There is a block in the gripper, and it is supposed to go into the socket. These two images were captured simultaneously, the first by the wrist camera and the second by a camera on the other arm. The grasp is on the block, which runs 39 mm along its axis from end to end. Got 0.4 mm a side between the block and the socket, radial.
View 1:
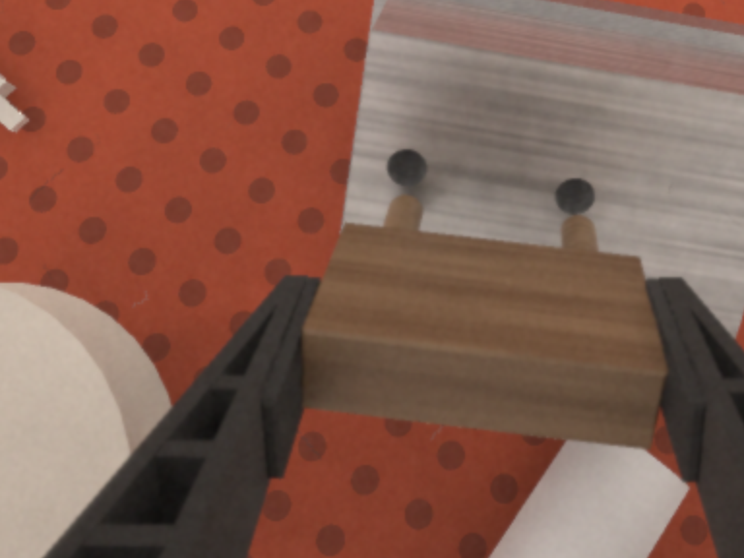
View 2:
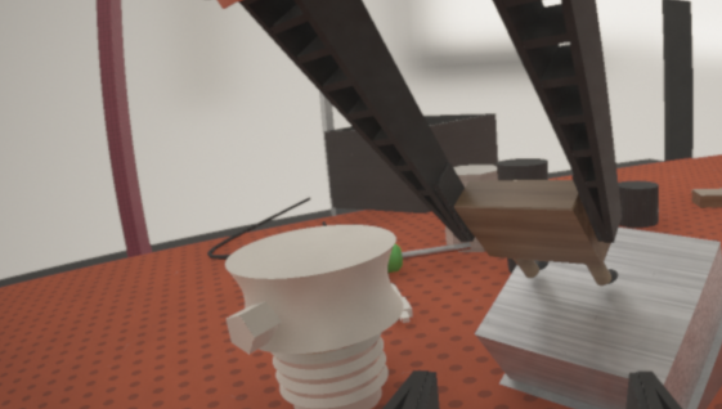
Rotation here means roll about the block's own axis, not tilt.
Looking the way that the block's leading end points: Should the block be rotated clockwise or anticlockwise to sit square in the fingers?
anticlockwise
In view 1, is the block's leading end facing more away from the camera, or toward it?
away
